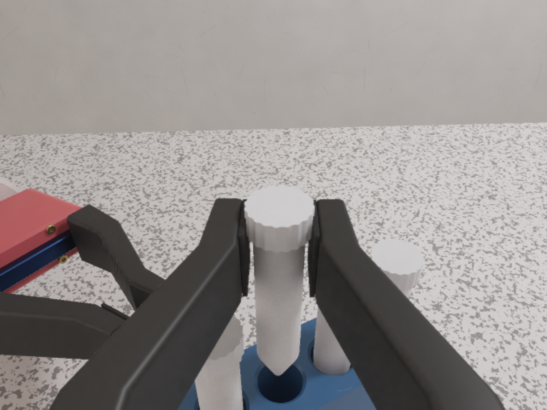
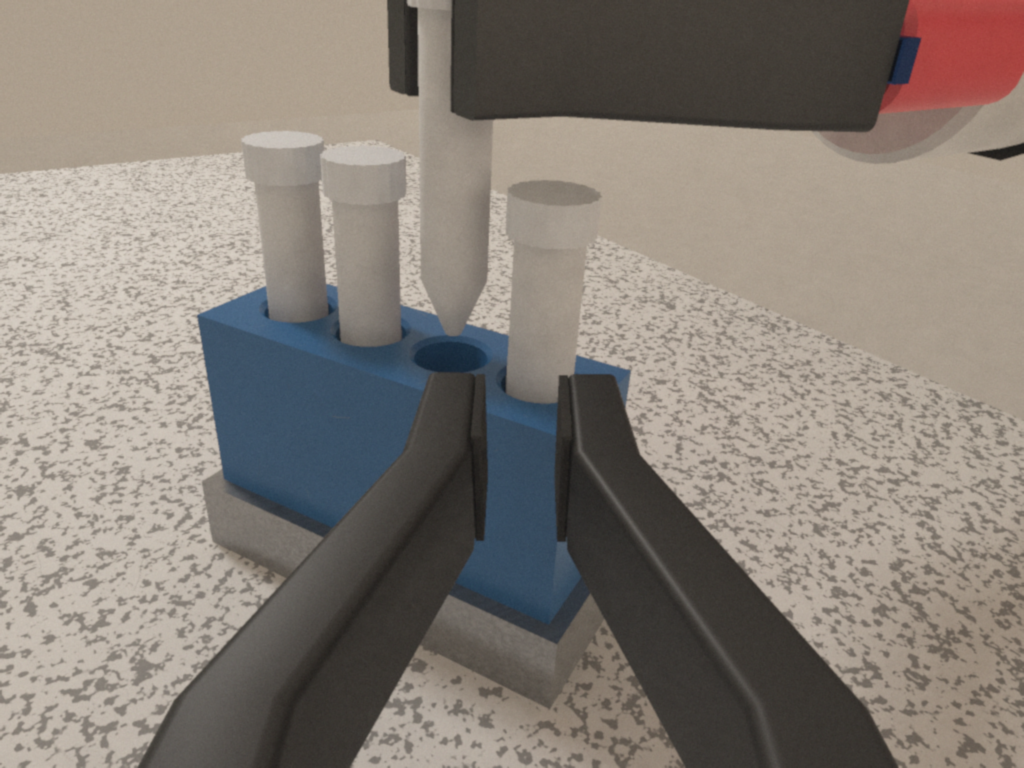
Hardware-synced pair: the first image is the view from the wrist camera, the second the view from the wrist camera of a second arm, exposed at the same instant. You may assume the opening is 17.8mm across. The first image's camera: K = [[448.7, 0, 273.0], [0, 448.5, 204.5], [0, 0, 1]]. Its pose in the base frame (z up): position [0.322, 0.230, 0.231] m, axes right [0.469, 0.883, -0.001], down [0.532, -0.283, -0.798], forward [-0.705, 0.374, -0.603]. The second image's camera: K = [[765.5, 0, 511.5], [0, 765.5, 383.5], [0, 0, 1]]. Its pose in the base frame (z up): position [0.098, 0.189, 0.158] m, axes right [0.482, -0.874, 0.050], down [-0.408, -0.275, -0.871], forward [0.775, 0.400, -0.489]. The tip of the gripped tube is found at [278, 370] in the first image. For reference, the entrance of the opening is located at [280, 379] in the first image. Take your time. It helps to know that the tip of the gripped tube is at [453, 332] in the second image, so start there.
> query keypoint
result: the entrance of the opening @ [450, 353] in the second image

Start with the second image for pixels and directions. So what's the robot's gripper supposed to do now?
It's lined up and straight, so push it straight in.
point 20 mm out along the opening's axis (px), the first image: [280, 347]
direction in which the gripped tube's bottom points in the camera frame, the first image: [0.00, 0.80, 0.60]
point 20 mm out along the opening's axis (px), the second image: [451, 275]
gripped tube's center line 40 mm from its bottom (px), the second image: [455, 161]
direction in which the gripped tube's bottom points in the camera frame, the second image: [-0.05, 0.87, 0.49]
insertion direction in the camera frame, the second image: [-0.05, 0.87, 0.49]
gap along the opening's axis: 5.9 mm
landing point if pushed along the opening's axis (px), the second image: [453, 354]
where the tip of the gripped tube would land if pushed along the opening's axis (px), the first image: [277, 379]
